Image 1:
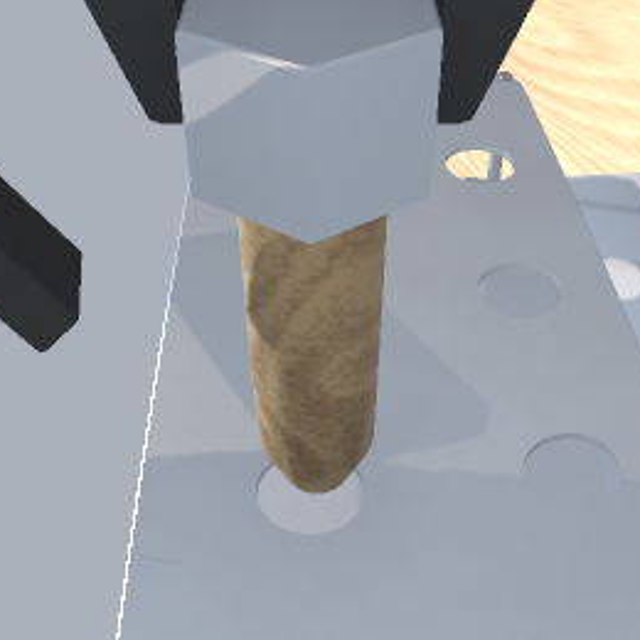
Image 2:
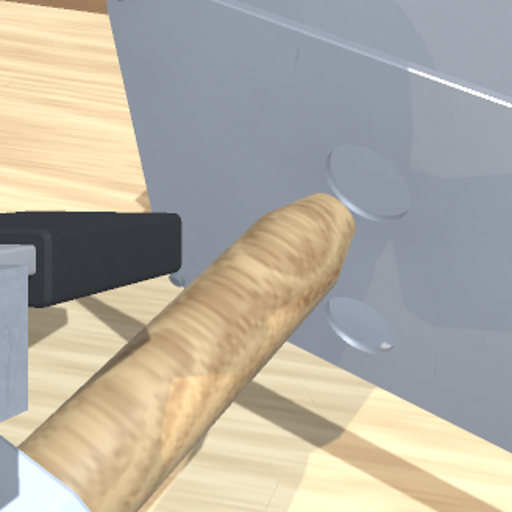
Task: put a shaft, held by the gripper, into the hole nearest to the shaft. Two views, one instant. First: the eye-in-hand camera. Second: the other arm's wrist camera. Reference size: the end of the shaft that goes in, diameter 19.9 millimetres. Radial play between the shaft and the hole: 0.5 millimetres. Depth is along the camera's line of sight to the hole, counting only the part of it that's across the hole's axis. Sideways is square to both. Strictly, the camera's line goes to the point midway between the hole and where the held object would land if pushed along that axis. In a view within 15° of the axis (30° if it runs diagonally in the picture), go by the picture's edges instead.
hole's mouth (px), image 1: x=310, y=489
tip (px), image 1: x=316, y=466
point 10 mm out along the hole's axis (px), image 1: x=310, y=459
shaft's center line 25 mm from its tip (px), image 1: x=315, y=384
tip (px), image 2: x=331, y=216
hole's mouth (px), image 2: x=366, y=184
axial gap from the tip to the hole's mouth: 11 mm
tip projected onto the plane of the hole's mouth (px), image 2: x=357, y=184
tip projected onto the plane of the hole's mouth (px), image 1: x=317, y=499

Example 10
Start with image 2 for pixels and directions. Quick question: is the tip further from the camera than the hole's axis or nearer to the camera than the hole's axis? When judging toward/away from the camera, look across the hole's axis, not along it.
further

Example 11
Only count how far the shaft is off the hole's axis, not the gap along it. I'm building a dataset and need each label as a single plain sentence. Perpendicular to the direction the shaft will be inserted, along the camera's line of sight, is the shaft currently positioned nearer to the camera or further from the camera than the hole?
It is positioned further from the camera.

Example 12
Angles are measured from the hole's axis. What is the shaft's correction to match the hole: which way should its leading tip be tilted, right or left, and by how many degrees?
Left, 4 degrees

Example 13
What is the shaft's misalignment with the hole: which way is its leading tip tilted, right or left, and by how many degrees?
Right, 4 degrees

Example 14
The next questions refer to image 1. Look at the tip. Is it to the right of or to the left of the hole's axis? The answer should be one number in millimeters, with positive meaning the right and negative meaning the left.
1
